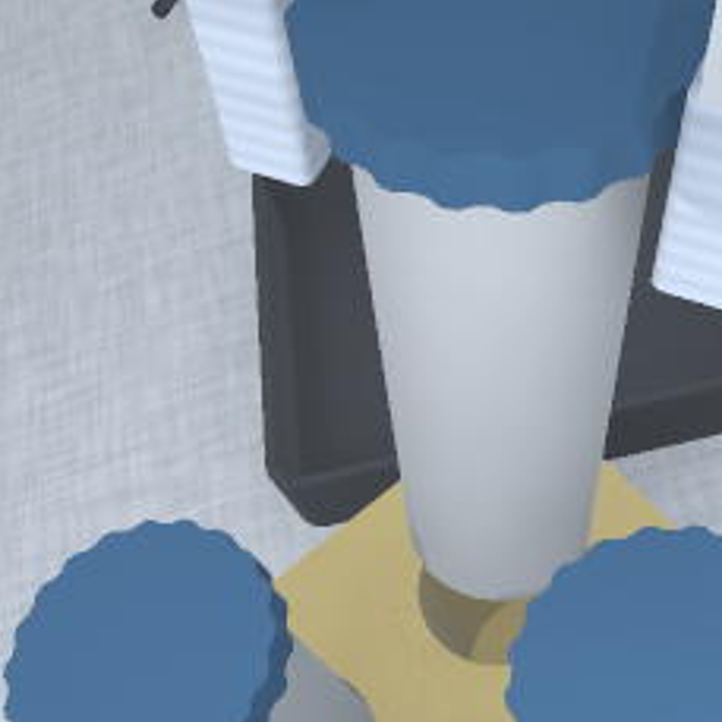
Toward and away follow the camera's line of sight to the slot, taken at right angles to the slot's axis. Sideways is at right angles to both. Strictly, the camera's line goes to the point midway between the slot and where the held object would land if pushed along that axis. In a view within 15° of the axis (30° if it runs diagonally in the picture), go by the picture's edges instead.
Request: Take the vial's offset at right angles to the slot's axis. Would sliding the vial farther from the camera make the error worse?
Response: Yes
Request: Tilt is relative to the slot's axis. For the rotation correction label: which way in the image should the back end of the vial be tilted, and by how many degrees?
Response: Left, 11.2°
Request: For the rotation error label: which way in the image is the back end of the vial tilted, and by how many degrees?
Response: Right, 11.2°
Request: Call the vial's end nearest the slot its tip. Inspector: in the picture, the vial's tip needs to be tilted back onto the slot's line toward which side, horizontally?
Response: Right
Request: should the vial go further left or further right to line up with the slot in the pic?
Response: further left
